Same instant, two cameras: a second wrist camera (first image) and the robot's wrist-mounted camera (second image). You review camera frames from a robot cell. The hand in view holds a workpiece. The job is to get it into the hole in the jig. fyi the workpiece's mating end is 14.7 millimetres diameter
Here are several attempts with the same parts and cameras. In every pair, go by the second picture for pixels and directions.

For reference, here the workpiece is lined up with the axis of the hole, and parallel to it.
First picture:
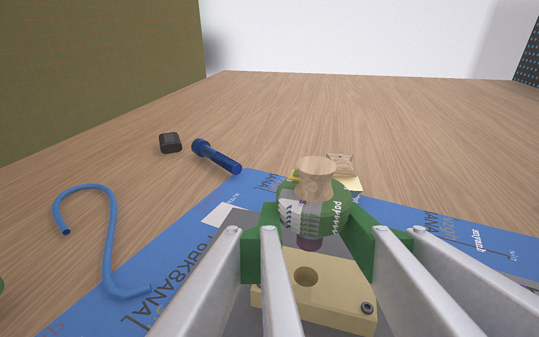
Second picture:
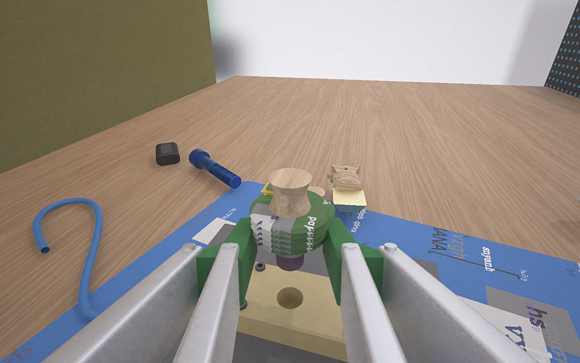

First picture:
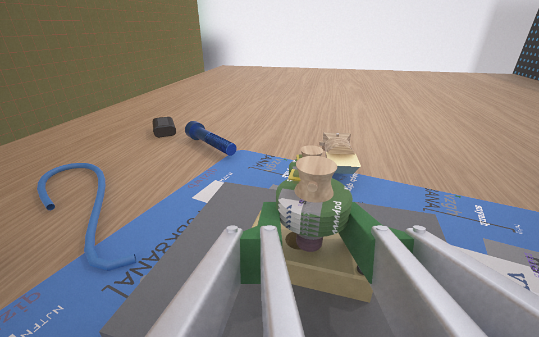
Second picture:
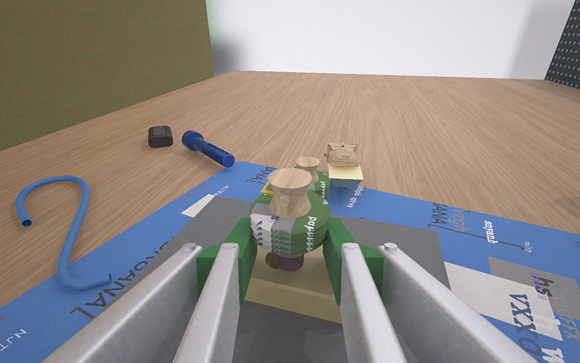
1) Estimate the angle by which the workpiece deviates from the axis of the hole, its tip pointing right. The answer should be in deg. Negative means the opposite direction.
0
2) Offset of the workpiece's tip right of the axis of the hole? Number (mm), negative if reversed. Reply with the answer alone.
6
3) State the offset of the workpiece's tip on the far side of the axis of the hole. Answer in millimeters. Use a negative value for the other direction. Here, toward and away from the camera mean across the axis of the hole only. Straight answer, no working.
-3
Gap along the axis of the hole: 0 mm

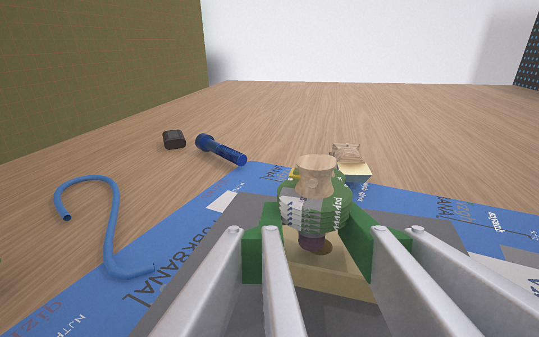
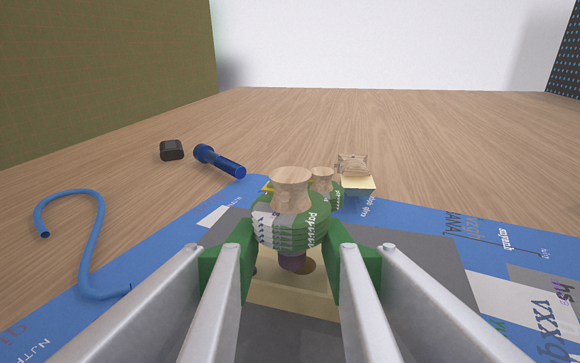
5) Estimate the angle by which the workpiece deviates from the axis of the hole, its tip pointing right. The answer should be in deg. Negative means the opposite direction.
1
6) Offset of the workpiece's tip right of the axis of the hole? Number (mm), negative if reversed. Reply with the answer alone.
-5
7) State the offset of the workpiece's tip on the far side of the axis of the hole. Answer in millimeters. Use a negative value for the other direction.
-3
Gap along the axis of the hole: 5 mm

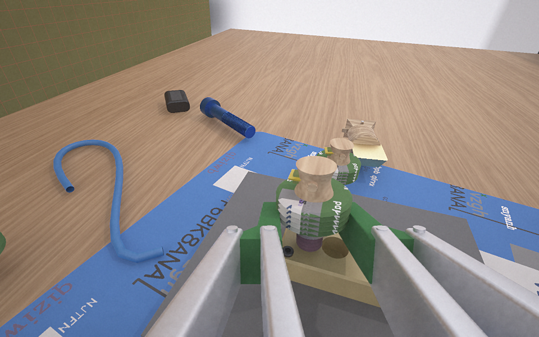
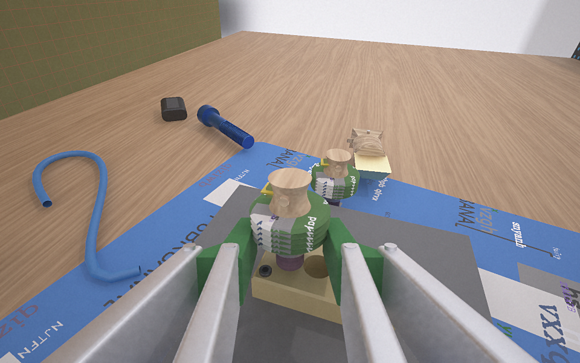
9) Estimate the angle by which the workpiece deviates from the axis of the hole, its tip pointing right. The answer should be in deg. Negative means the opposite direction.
3
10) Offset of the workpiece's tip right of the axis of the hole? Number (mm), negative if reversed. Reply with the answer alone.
-15
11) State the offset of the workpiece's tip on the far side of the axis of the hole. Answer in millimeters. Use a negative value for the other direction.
0
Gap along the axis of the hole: 1 mm
